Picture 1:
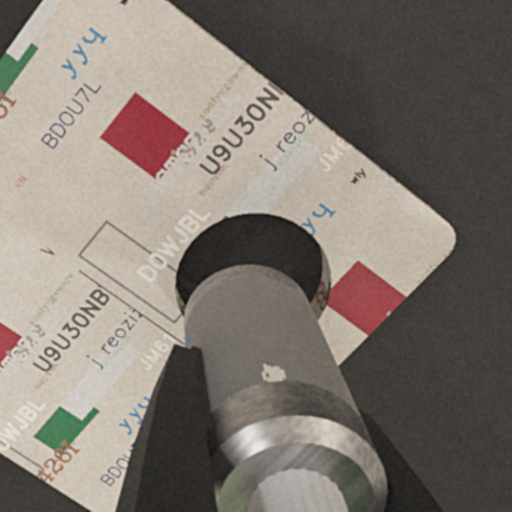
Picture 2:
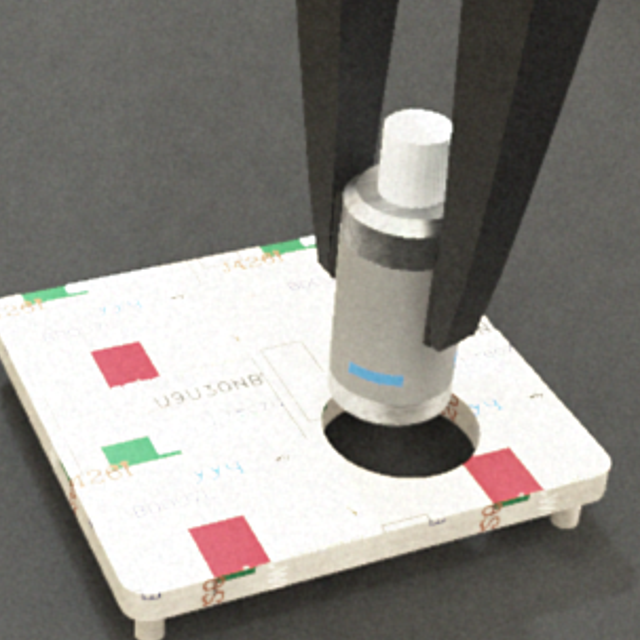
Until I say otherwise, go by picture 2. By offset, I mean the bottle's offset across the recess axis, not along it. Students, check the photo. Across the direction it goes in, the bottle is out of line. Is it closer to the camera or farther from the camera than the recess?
Closer
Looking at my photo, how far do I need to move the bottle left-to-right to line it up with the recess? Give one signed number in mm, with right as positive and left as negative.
+2.9 mm
